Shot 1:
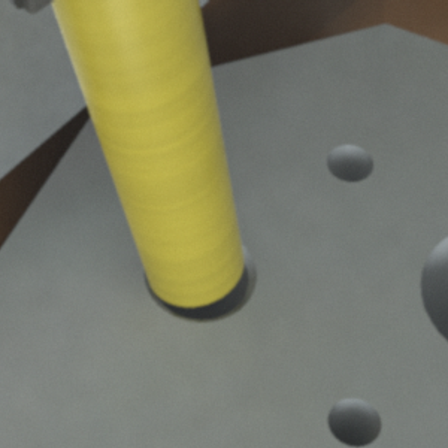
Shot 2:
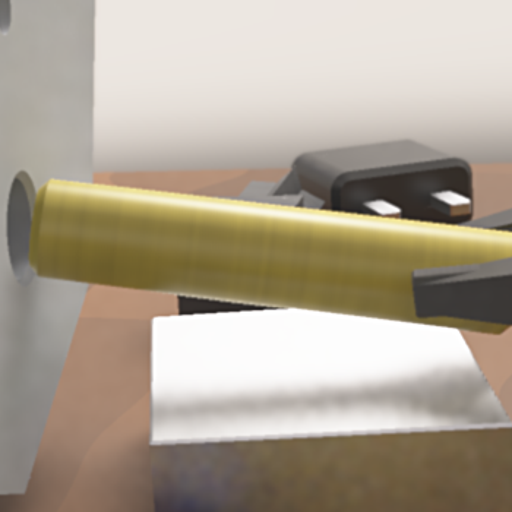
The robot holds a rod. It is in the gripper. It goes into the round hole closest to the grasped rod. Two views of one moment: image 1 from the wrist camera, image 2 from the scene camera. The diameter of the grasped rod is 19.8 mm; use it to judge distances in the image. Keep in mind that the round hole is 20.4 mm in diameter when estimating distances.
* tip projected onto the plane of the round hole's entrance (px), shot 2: (25, 227)
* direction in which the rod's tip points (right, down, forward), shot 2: [-0.98, -0.12, 0.17]
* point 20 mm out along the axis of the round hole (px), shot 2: (121, 226)
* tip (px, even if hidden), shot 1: (196, 271)
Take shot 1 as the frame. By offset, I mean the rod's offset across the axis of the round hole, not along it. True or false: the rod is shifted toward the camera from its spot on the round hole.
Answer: True
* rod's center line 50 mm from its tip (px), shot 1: (146, 80)
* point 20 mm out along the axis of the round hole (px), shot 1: (208, 213)
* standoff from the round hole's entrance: 2.0 mm
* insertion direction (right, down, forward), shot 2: [-0.94, 0.02, 0.35]
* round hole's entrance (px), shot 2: (24, 228)
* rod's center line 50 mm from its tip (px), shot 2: (288, 257)
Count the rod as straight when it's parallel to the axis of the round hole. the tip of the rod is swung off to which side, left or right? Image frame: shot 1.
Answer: right
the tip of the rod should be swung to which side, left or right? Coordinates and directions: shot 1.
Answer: left
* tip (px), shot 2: (35, 227)
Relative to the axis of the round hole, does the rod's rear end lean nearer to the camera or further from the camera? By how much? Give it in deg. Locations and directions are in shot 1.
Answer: further, 1°
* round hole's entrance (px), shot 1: (200, 273)
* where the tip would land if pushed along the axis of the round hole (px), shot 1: (195, 276)
